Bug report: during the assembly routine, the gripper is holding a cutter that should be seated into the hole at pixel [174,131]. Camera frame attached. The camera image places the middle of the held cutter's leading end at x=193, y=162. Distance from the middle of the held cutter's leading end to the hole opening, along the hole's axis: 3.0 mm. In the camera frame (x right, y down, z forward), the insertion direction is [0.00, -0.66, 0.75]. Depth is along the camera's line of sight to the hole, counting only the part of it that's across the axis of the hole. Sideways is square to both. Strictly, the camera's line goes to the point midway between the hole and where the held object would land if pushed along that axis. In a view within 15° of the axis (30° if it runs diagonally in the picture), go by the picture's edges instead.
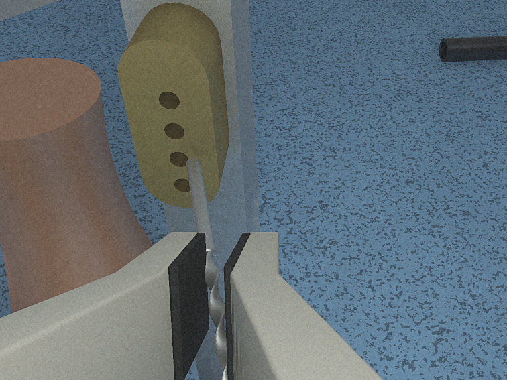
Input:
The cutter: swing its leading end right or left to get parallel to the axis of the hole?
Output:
right
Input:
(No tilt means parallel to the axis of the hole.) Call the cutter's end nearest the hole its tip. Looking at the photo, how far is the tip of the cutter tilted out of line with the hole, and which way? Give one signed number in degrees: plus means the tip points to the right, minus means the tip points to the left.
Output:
-17°
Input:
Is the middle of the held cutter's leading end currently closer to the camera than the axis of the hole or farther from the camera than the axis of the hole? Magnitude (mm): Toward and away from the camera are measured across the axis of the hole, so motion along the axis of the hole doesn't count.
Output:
4.3 mm farther
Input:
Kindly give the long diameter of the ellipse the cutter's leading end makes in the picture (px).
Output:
14
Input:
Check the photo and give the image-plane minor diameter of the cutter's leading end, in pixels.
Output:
10
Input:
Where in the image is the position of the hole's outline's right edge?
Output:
x=184, y=134
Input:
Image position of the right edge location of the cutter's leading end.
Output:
x=199, y=163
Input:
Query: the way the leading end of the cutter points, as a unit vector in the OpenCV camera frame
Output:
[-0.27, -0.70, 0.66]
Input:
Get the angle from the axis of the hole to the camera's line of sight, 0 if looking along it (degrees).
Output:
38
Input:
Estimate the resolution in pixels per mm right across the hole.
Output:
4.8
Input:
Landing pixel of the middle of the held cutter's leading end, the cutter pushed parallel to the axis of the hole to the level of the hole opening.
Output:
x=195, y=153
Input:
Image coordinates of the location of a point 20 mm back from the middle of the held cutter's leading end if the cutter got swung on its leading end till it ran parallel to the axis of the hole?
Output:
x=174, y=226
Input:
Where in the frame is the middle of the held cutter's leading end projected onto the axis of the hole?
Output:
x=171, y=139
